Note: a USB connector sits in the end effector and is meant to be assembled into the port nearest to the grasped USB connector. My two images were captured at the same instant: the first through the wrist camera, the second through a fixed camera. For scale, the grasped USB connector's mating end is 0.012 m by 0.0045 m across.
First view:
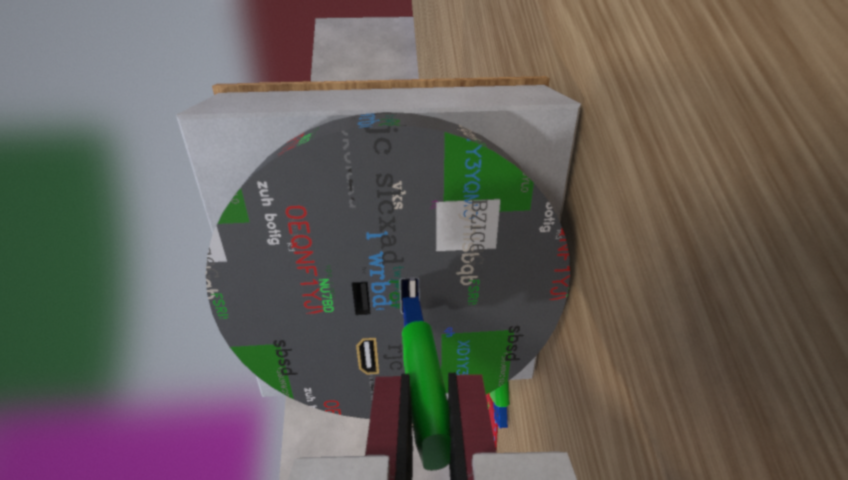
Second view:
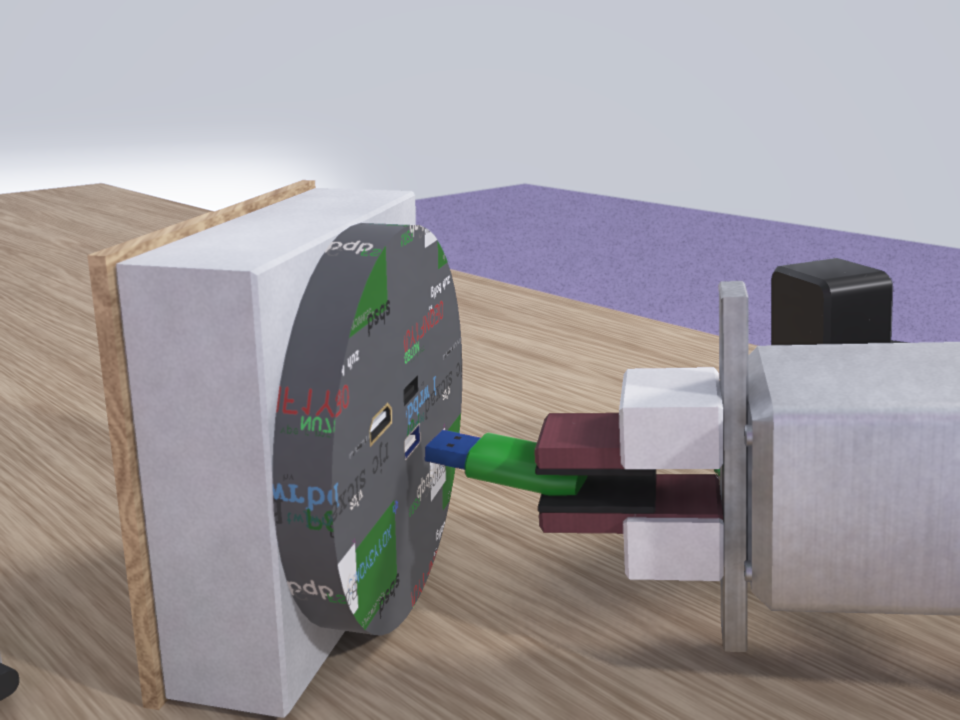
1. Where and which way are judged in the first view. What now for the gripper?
Tilt the USB connector's tail end 4 deg left and 5 deg toward the camera, pivoting on its tip. Shift the USB connector 1 mm toward the camera. Then push it straight in.
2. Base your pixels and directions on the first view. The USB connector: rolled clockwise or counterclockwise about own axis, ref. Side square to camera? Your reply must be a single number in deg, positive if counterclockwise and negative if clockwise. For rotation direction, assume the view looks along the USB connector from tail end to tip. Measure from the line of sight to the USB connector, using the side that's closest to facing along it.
-6
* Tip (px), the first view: [411, 312]
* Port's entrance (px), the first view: [409, 296]
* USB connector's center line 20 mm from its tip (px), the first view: [421, 370]
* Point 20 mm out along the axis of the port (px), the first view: [413, 344]
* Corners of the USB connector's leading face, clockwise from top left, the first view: [402, 297], [418, 295], [419, 326], [404, 327]
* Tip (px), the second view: [433, 445]
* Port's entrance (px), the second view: [412, 441]
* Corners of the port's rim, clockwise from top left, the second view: [419, 423], [419, 441], [405, 459], [404, 441]
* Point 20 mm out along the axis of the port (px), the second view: [485, 448]
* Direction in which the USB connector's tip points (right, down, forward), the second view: [-0.94, -0.17, 0.30]
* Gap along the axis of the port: 6 mm
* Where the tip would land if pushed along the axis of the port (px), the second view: [411, 443]
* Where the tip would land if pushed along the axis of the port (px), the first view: [410, 298]
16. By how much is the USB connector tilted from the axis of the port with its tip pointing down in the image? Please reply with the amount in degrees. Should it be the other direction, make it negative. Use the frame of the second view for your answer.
-6
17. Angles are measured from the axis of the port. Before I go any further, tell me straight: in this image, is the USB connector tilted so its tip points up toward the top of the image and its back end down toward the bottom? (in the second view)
Yes
